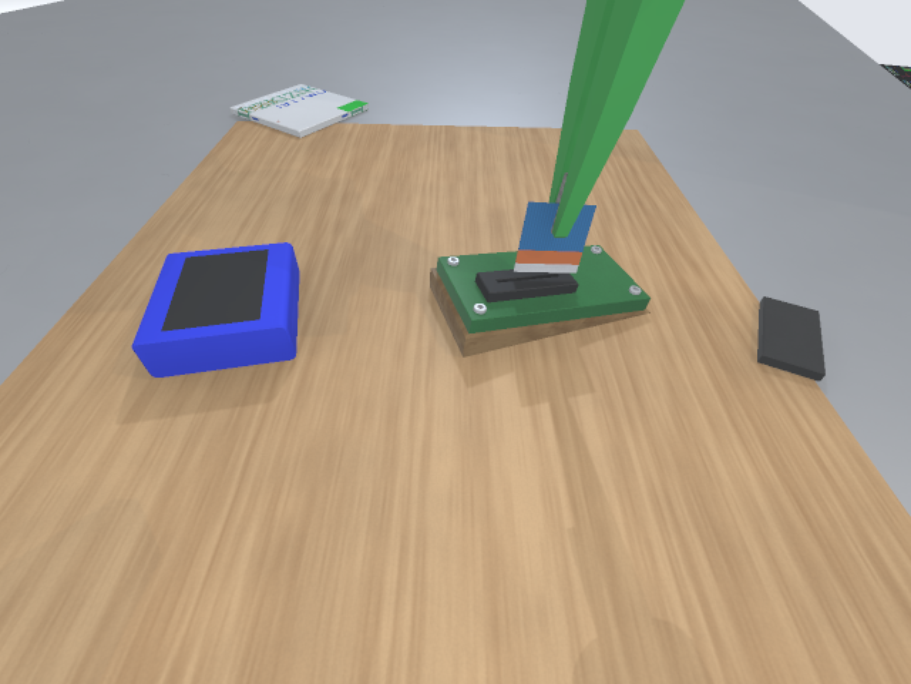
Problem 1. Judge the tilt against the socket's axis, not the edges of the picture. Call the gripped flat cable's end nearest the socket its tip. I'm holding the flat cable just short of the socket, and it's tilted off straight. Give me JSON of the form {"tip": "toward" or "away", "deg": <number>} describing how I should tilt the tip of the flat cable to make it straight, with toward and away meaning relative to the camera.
{"tip": "away", "deg": 5}
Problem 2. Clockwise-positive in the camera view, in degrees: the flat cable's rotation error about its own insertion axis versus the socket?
11°
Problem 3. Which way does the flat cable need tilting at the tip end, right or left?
Left
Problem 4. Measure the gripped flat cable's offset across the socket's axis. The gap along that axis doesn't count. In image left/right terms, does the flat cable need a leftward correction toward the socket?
Yes
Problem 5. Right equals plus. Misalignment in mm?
6 mm
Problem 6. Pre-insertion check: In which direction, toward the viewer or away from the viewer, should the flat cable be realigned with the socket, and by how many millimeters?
Toward the viewer, 3 mm
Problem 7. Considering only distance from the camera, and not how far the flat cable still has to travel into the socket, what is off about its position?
It is too far from the camera
